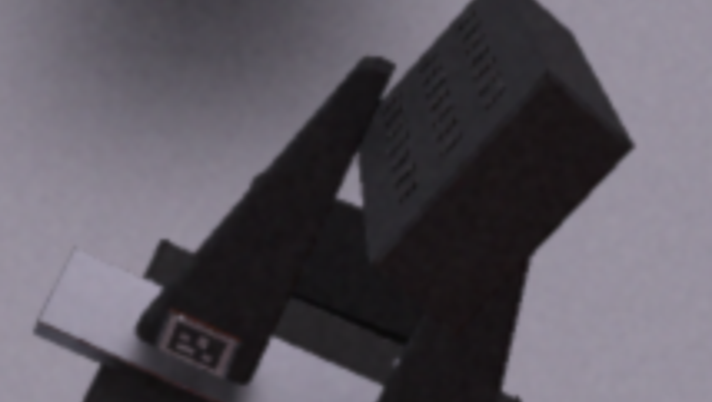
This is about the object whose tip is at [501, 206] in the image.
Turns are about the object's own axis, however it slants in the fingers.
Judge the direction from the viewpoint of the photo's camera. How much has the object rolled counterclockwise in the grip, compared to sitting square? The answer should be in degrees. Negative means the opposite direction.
-18
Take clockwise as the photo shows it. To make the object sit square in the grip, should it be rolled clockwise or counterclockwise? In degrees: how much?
Counterclockwise, 18°
